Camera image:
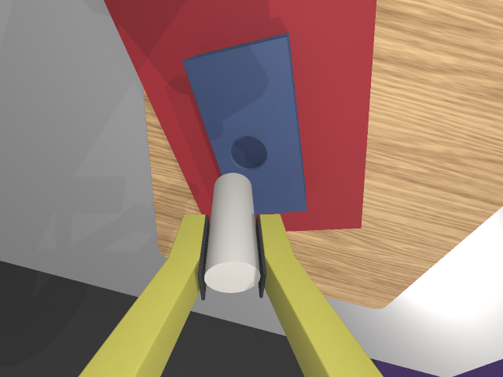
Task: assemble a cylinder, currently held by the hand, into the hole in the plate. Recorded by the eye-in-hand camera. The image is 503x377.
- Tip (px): (233,188)
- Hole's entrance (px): (247,154)
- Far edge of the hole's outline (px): (242,167)
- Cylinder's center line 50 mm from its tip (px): (232,263)
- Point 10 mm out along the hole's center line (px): (245,161)
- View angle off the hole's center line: 30°
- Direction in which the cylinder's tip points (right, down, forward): [-0.07, -0.62, 0.78]
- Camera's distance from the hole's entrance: 15.4 cm
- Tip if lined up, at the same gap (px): (239,178)
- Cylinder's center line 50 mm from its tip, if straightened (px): (205,261)
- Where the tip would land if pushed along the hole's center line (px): (242,163)
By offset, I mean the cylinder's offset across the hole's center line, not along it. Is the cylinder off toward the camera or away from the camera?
away from the camera
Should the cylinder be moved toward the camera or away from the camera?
toward the camera
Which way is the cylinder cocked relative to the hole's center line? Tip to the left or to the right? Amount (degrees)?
Left, 12°
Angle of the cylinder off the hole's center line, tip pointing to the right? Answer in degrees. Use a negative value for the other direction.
-12
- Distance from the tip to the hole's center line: 8.2 mm
